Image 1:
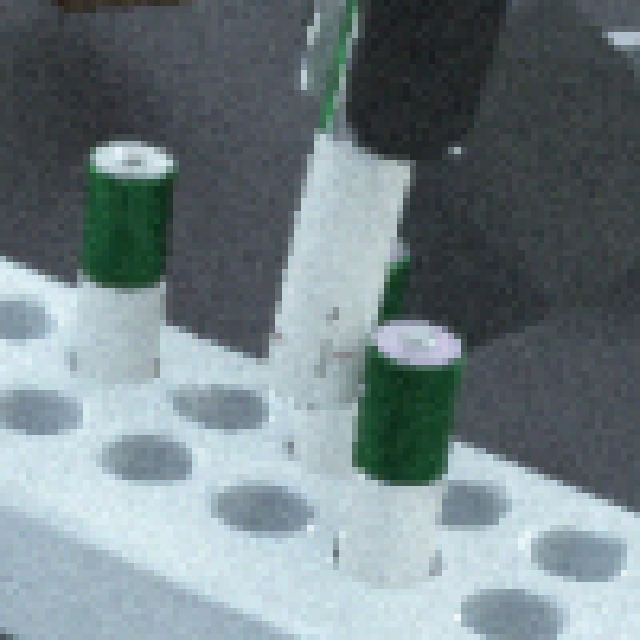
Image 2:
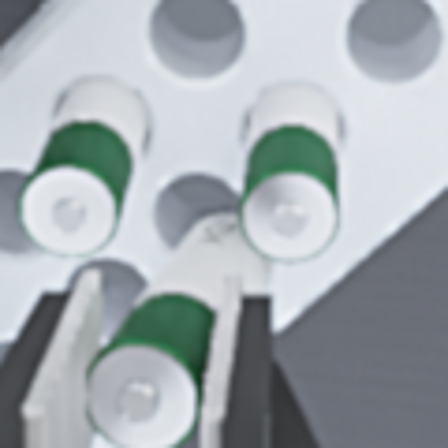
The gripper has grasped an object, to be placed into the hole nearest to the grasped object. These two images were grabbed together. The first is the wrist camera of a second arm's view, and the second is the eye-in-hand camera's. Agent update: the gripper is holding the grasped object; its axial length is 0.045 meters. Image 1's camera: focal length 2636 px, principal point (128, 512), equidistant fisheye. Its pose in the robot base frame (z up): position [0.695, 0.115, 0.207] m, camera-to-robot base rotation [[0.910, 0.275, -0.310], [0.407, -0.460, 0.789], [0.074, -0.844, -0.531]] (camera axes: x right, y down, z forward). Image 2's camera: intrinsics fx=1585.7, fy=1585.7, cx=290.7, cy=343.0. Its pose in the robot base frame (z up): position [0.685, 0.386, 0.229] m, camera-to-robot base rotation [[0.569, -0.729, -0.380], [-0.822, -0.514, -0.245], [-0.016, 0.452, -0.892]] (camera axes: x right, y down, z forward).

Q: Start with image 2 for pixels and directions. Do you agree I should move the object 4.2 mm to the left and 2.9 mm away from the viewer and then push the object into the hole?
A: No. Swing the object's rear end 8° to the right and 7° away from the viewer, pivoting on its tip. Then make that move, and push it straight in.
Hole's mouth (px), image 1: (263, 503)
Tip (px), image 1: (308, 392)
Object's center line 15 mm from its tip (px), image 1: (338, 263)
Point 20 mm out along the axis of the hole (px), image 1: (282, 349)
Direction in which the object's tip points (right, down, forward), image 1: [-0.19, 0.90, 0.40]
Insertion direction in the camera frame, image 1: [-0.07, 0.84, 0.53]
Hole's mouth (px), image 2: (198, 218)
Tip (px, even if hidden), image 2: (229, 259)
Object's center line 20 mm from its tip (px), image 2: (194, 314)
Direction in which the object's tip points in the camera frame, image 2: [0.13, -0.32, 0.94]
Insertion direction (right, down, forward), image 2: [0.02, -0.45, 0.89]
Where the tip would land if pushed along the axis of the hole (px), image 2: (236, 202)
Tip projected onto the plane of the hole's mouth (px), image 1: (291, 525)

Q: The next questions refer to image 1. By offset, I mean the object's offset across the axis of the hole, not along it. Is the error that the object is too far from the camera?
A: No

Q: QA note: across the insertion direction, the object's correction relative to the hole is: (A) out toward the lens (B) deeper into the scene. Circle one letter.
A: B
